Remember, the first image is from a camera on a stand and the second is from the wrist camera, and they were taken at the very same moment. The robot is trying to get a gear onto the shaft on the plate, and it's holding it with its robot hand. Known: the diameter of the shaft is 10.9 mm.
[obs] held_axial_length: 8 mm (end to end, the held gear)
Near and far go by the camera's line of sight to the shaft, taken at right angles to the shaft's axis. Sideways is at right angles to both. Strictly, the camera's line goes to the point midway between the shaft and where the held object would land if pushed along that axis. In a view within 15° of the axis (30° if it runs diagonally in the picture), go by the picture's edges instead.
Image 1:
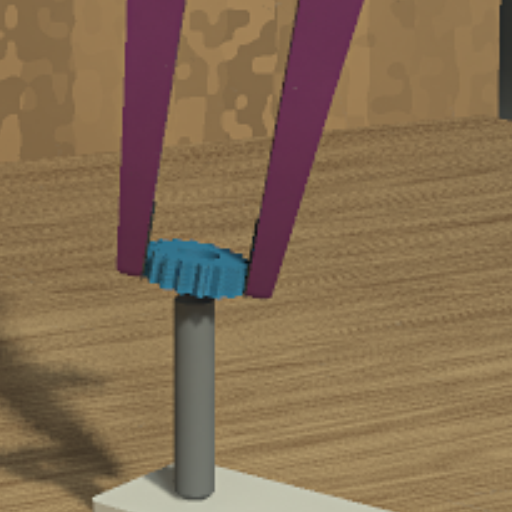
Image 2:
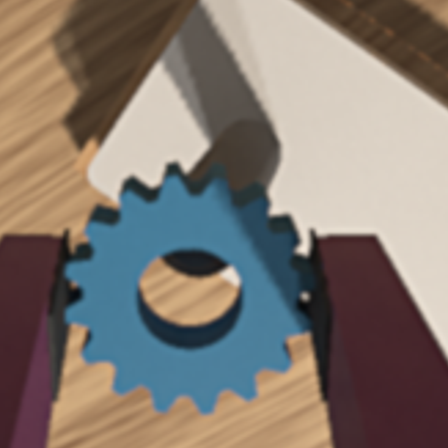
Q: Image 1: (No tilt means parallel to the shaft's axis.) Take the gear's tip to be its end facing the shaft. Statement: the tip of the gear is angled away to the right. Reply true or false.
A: false

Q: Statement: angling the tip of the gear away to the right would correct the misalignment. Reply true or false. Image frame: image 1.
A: true

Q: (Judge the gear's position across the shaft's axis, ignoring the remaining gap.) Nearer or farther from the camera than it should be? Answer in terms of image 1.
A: nearer
